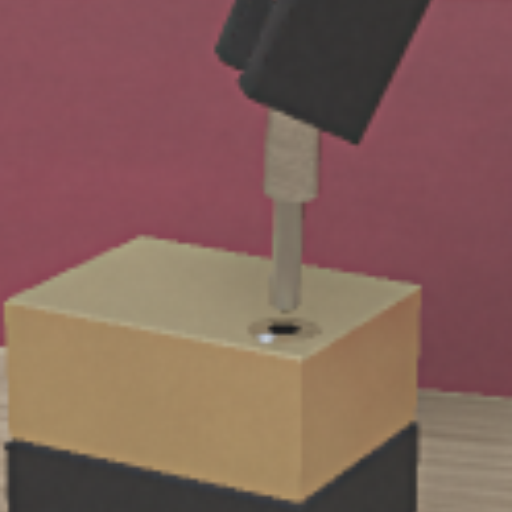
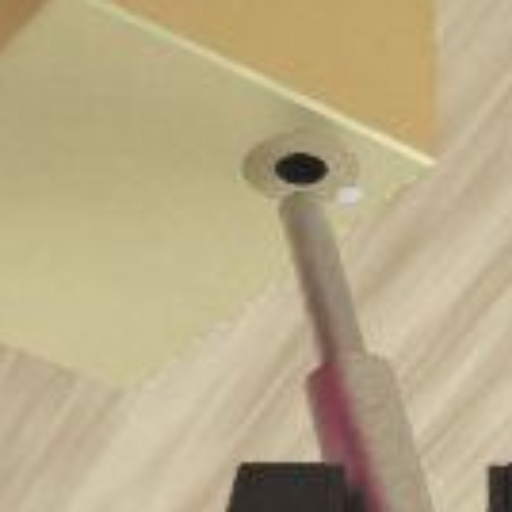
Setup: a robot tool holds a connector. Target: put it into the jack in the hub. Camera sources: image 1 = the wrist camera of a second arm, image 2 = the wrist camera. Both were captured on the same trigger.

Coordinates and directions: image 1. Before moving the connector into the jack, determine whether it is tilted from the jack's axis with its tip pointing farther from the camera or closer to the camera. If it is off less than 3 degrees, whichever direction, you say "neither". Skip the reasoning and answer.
Farther
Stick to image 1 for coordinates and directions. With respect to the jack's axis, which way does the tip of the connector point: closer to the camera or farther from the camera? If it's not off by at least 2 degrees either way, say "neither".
Farther
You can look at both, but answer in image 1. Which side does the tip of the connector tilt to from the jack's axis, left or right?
Left
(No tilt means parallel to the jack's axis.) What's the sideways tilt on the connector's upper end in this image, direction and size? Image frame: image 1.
Right, 2°
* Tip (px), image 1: [284, 305]
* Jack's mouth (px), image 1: [283, 329]
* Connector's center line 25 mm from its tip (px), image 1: [293, 140]
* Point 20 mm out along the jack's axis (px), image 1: [286, 186]
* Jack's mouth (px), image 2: [301, 169]
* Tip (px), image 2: [299, 201]
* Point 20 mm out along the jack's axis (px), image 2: [293, 369]
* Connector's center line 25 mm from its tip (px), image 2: [368, 454]
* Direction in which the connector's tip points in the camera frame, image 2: [-0.24, -0.85, 0.46]
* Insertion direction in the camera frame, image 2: [0.00, -0.87, 0.49]
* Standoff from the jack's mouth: 3 mm
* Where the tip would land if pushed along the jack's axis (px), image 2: [301, 168]
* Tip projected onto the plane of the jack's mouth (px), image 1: [284, 329]
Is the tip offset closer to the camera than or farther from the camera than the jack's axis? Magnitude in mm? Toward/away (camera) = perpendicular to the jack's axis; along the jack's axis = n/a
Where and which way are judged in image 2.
0 mm
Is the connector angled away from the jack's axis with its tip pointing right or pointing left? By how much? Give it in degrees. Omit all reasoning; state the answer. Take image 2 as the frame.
Left, 14 degrees
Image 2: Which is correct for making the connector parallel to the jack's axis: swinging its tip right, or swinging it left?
Right
